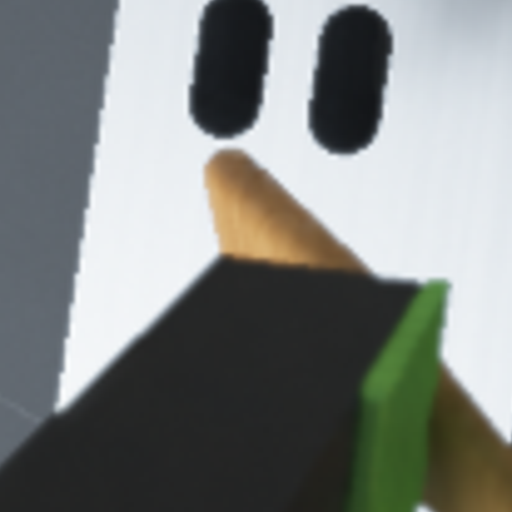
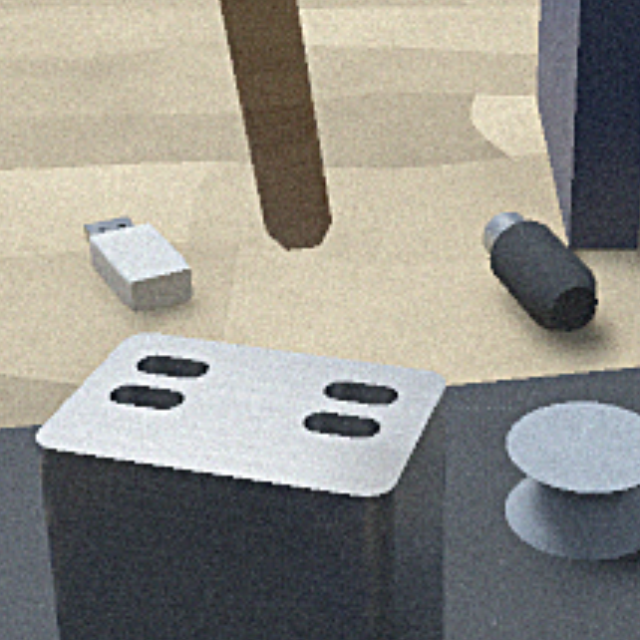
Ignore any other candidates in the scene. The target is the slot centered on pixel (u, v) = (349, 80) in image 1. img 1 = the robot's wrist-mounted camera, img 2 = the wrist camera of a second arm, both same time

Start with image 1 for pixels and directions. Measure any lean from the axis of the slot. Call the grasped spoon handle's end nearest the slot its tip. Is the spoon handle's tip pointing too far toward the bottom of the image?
No
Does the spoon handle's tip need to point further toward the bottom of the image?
Yes
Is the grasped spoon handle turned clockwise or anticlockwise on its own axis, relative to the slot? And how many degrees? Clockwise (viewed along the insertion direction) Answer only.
Anticlockwise, 21 deg
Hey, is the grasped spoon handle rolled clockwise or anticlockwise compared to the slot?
Anticlockwise
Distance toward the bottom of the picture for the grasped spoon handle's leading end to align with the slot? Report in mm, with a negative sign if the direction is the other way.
-6
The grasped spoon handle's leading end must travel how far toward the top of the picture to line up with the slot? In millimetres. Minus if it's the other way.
6
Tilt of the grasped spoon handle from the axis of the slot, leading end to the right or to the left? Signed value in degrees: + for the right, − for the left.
-20
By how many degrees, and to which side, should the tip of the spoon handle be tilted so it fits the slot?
20° to the right
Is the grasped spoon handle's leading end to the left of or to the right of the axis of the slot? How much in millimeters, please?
Left, 4 mm
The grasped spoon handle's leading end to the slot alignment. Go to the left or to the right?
Right
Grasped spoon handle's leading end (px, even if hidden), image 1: (230, 207)
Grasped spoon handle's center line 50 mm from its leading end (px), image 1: (380, 374)
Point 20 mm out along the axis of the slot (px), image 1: (306, 106)
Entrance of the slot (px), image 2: (341, 424)
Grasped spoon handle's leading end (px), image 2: (302, 243)
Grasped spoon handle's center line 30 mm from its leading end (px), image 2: (272, 81)
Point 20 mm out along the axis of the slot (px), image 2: (339, 306)
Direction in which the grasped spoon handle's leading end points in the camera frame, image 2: [0.03, 0.74, 0.67]
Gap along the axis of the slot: 28 mm
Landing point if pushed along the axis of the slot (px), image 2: (307, 409)
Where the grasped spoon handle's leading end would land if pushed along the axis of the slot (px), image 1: (301, 156)
